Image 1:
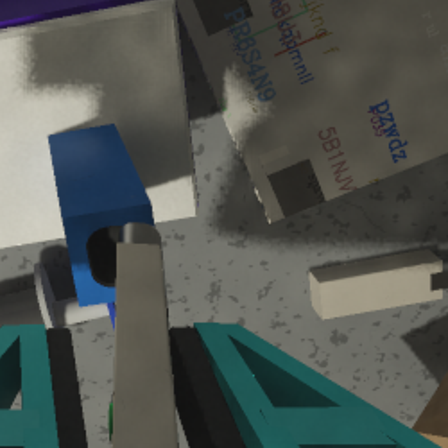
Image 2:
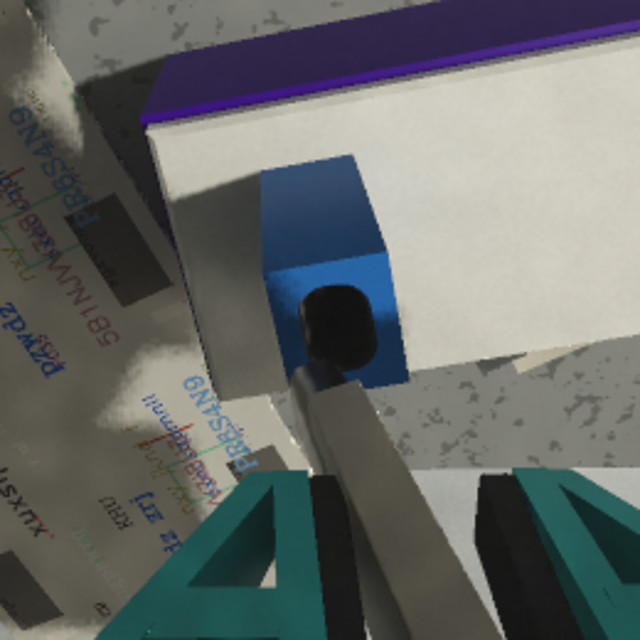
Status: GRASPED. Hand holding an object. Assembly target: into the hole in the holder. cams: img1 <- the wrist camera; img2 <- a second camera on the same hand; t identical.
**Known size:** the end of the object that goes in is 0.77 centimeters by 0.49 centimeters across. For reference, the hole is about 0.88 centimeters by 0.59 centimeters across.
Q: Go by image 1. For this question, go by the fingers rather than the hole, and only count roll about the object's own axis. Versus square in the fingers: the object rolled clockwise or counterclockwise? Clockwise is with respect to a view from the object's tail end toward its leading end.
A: counterclockwise
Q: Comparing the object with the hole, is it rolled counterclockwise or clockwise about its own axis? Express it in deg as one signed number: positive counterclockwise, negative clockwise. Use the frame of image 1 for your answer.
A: -3.2
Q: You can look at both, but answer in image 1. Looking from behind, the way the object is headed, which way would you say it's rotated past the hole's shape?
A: Clockwise.
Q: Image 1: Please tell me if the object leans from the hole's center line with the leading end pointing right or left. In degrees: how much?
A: right, 13.8°
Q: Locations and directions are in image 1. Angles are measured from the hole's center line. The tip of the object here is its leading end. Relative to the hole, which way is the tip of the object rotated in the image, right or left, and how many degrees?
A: Right, 13.8 degrees
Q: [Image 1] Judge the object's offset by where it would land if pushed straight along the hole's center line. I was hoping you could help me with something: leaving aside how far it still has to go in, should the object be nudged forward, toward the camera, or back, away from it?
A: back
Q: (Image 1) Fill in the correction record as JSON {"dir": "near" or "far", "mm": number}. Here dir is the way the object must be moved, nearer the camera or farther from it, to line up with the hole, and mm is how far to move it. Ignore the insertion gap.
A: {"dir": "far", "mm": 3}
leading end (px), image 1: (140, 248)
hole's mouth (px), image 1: (114, 257)
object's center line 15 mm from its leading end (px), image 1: (145, 375)
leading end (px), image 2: (317, 395)
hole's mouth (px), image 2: (338, 329)
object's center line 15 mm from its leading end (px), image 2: (393, 562)
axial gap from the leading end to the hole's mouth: 3 mm
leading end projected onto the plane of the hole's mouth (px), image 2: (313, 368)
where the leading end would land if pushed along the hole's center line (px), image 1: (133, 229)
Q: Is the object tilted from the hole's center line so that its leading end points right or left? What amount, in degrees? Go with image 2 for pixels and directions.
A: left, 14.0°
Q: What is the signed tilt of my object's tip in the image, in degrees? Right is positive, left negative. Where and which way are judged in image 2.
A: -14.0°
